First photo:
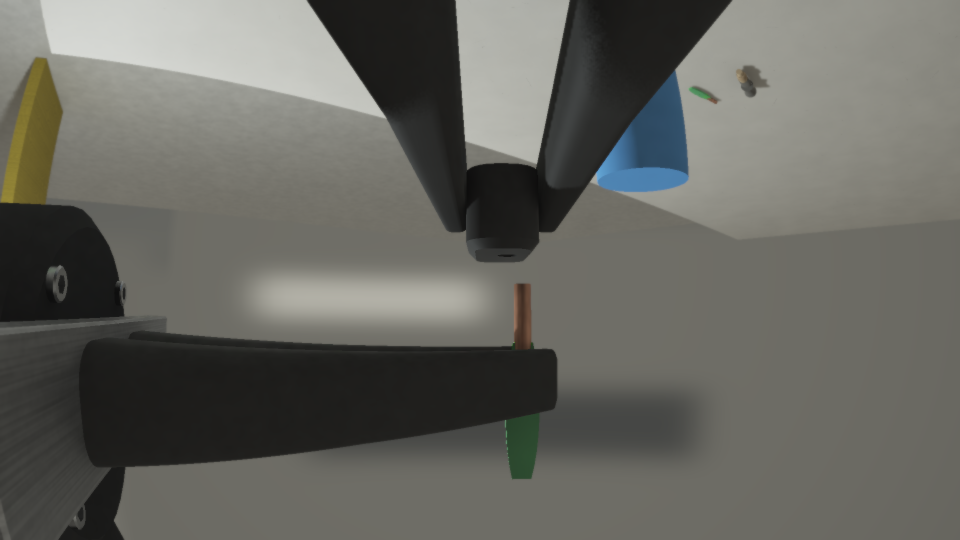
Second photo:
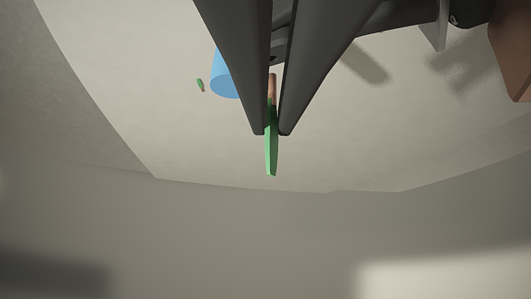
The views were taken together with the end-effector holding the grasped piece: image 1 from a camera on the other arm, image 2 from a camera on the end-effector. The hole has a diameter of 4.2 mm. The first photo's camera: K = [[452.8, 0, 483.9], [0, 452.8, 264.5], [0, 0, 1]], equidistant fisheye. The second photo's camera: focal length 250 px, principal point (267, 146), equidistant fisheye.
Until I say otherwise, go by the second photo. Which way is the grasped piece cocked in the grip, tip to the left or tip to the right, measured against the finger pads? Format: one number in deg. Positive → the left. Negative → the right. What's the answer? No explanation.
0

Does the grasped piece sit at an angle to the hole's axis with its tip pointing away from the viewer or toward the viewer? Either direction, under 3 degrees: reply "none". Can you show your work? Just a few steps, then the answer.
If it were straight, the grasped piece would be seen about 54° from end-on
It's seen about 54° from end-on
Its tail end leans 54 - 54 = 0°
Answer: none

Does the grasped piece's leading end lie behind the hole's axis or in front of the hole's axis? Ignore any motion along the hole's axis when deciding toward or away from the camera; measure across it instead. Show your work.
The second photo: tip at (272, 75), hole at (273, 58)
The first photo: tip at (522, 284), hole at (507, 255)
Let g be the gap along the axis, d the offset away from the second photo's camera, and s the offset to the right in the second photo
s ≈ -0.4 mm
In the second photo it looks 6.9 mm out along the axis: 0.77 g + 0.64 d = 6.9
In the first photo it looks 3.2 mm across the axis (right is positive): 0.87 d + 0.5 s = 3.2
Solving: g = 5.7 mm, d = 3.9 mm
Answer: Behind
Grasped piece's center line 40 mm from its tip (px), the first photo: (521, 466)
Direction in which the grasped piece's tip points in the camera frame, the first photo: [0.00, -0.99, 0.11]
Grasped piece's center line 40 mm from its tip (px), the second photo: (271, 167)
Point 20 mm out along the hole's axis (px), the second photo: (272, 99)
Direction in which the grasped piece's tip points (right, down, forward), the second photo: [0.01, -0.94, 0.34]
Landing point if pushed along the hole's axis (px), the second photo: (272, 64)
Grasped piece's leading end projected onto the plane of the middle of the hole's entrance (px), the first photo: (522, 256)
